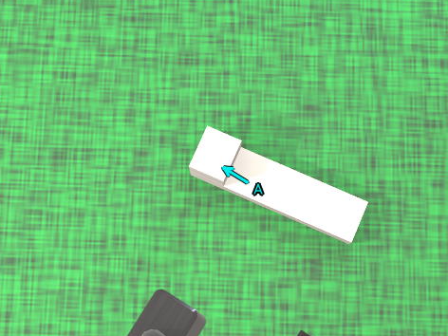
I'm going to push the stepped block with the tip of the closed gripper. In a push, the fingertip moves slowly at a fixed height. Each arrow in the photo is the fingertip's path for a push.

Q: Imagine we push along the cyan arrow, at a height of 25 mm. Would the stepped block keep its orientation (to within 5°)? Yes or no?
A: Yes
